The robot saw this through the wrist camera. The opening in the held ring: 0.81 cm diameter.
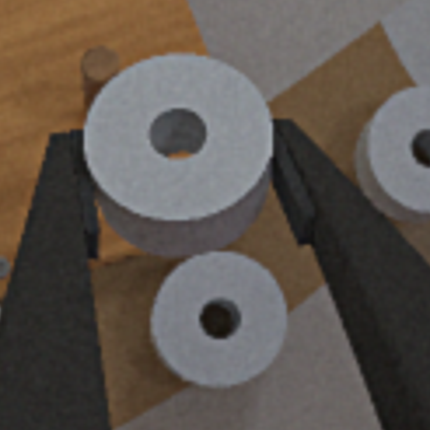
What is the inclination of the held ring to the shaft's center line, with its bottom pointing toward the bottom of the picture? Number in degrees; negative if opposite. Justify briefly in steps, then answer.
Bottom at (181, 176)
10 mm back along its center line: (178, 143)
If it were straight, that would be at (186, 161)
The difference has a component of 18.9 px toward the top of the picture
At about 7.01 px/mm, that's 18.9 / 7.01 = 2.7 mm
Its top leans asin(2.7 / 10) = 16° that way, so its bottom points toward the bottom of the picture
Answer: +16

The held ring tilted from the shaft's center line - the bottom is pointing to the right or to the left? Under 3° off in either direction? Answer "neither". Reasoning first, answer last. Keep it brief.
Bottom at (181, 176)
10 mm back along its center line: (178, 143)
If it were straight, that would be at (186, 161)
The difference has a component of 6.0 px to the left
At about 7.12 px/mm, that's 6.0 / 7.12 = 0.8 mm
Its top leans asin(0.8 / 10) = 5° that way, so its bottom points to the right
Answer: Right

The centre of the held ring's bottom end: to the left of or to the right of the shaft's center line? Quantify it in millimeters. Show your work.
Bottom at (181, 176), shaft at (100, 63)
Gap along the axis ≈ 29.6 mm
Pushed straight on, it lands at (171, 211)
Its miss has a component of 62.9 px to the right
Scale that way ≈ 5.59 px/mm
Offset = 62.9 / 5.59 = 11.3 mm
Answer: Right, 11.3 mm

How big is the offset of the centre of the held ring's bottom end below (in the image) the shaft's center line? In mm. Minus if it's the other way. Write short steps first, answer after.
Bottom at (181, 176), shaft at (100, 63)
Gap along the axis ≈ 29.6 mm
Pushed straight on, it lands at (171, 211)
Its miss has a component of 151.1 px toward the bottom of the picture
Scale that way ≈ 5.45 px/mm
Offset = 151.1 / 5.45 = 27.7 mm
Answer: +27.7
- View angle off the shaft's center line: 18°
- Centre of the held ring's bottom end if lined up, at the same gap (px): (97, 4)
